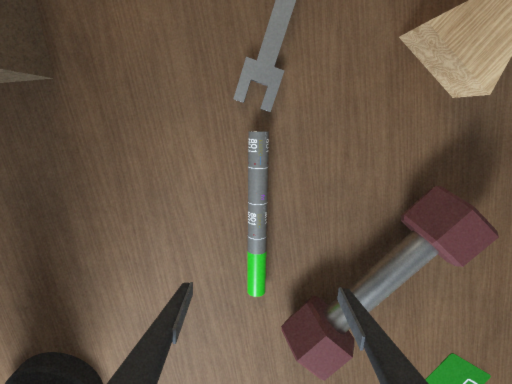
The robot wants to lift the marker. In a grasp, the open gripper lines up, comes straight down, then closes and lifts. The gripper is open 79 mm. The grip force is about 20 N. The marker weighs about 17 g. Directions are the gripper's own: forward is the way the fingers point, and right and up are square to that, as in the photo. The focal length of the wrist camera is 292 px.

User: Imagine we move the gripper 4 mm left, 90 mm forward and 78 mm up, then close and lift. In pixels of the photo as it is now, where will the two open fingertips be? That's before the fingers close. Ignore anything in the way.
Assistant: (210, 131) and (312, 135)

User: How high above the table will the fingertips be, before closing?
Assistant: 7 mm

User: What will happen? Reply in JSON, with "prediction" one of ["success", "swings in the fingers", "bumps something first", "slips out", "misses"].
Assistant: {"prediction": "success"}

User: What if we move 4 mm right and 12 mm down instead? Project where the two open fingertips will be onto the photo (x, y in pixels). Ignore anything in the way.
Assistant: (200, 307) and (342, 312)

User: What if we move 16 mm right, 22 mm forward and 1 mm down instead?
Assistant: (227, 269) and (354, 273)
